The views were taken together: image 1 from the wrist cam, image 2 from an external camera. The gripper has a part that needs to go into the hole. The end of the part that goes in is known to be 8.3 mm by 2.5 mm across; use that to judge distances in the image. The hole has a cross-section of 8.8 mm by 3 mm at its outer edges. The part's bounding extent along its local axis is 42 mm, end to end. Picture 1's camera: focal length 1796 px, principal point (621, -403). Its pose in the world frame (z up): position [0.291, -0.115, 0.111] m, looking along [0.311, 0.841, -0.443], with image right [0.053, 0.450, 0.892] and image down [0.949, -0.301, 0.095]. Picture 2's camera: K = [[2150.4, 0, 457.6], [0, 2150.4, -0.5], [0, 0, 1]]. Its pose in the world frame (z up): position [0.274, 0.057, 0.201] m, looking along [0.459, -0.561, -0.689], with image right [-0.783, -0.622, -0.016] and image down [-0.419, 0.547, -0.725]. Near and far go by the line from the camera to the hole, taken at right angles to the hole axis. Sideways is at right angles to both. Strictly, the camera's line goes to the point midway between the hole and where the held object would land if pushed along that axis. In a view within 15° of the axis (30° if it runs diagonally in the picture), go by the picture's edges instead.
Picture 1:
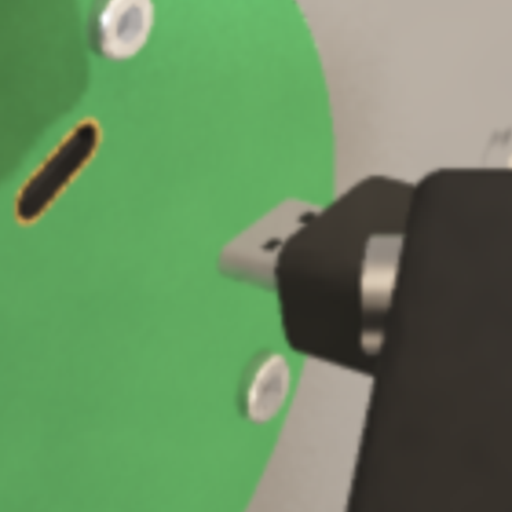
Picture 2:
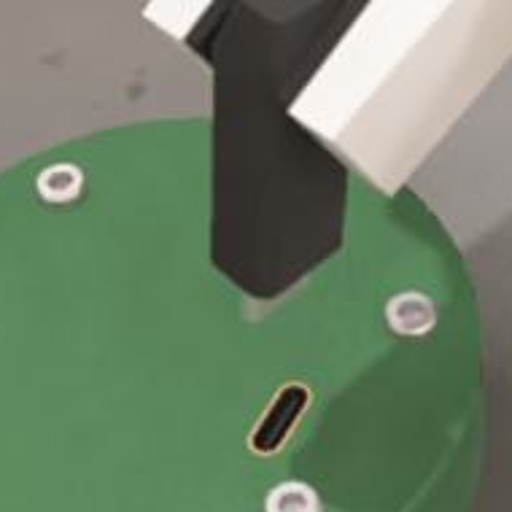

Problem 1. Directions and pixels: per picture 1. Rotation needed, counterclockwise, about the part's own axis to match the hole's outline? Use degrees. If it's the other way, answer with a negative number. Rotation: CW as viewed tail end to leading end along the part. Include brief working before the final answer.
Across its leading end, its midline runs from (254, 220) to (258, 252)
Matched to the hole, that would run from (250, 224) to (262, 249)
So it's rolled about 17° clockwise
Answer: +17
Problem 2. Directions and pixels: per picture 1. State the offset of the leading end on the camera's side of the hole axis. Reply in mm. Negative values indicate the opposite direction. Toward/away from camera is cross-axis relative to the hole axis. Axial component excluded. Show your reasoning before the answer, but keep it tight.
Picture 1: leading end at (256, 236), hole at (58, 170)
Picture 2: leading end at (274, 297), hole at (280, 418)
Let g be the gap along the axis, d the offset away from picture 1's camera, and s the offset downward in picture 1
s ≈ 0.2 mm
In picture 1 it looks 14.6 mm out along the axis: 0.78 g + 0.63 d = 14.6
In picture 2 it looks 0.9 mm across the axis (right is positive): -1.0 d + 0.04 s = 0.9
Solving: g = 19.4 mm, d = -0.9 mm
Answer: +0.9
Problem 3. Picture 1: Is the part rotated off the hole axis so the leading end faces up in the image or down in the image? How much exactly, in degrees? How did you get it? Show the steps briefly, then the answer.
Leading end at (256, 236)
10 mm back along its center line: (366, 269)
If it were straight, that would be at (373, 273)
The difference has a component of 2.1 px up in the image
At about 15.79 px/mm, that's 2.1 / 15.79 = 0.1 mm
Its tail end leans asin(0.1 / 10) = 1° that way, so its leading end points down in the image
Answer: 1° down
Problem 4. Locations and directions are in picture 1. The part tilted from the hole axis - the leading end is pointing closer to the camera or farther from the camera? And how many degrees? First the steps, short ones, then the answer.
If it were straight, the part would be seen about 57° from end-on
It's seen about 51° from end-on
Its tail end leans 57 - 51 = 6° closer to the camera, so its leading end points farther from the camera
Answer: 6° farther
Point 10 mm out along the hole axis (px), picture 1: (160, 202)
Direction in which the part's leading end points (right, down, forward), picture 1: [-0.85, -0.04, 0.52]
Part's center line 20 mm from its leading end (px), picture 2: (281, 160)
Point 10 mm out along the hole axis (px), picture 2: (273, 359)
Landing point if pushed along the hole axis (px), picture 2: (288, 415)
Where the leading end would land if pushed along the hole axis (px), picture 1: (49, 171)
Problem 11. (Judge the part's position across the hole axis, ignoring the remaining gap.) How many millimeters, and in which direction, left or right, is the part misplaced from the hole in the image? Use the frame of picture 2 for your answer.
0.9 mm, right
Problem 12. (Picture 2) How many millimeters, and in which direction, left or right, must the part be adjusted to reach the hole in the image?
0.9 mm, left
